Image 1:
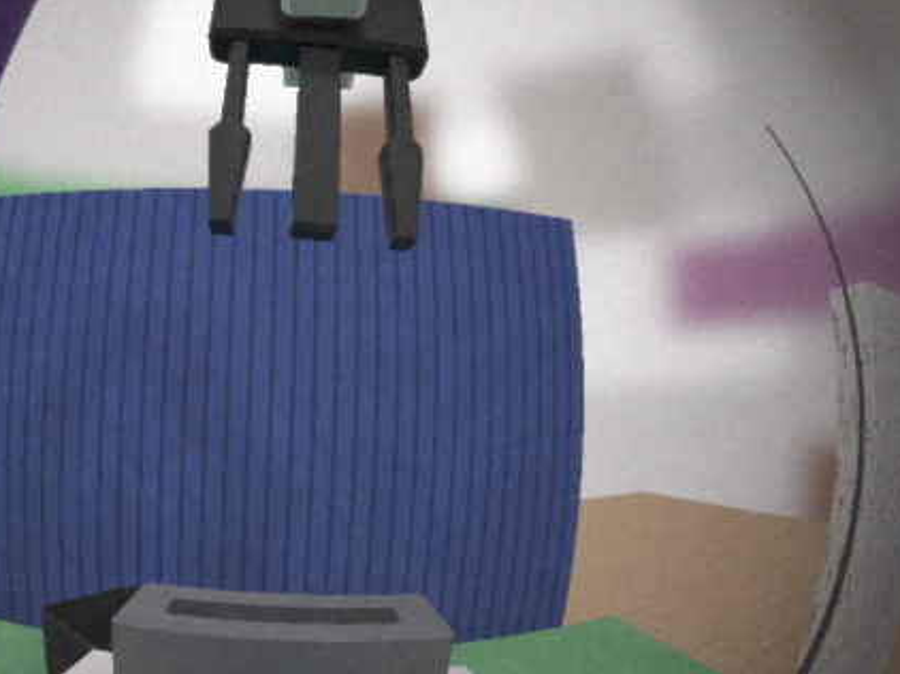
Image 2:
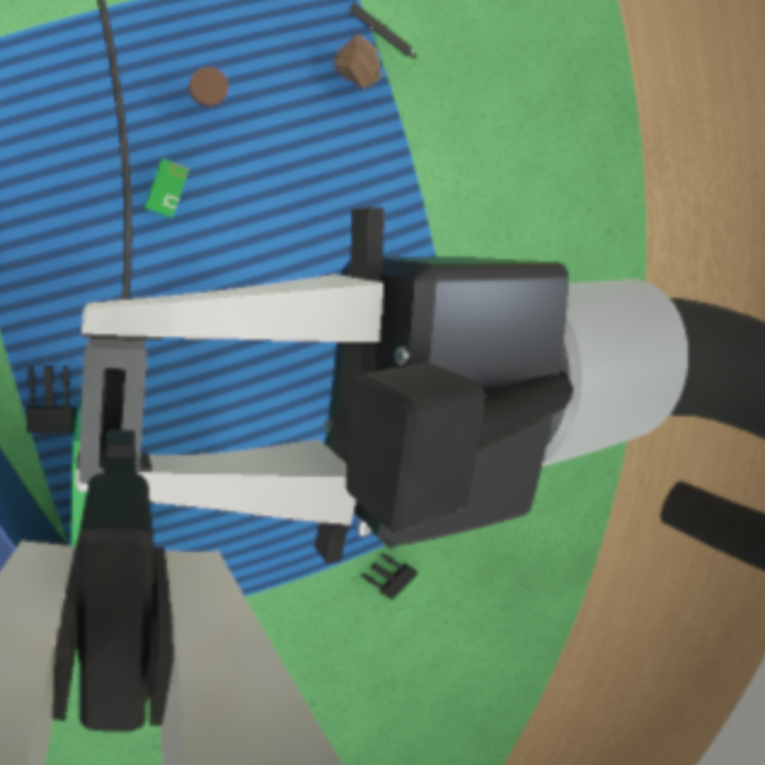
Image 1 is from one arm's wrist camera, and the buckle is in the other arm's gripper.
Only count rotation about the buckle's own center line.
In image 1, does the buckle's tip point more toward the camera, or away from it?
Toward
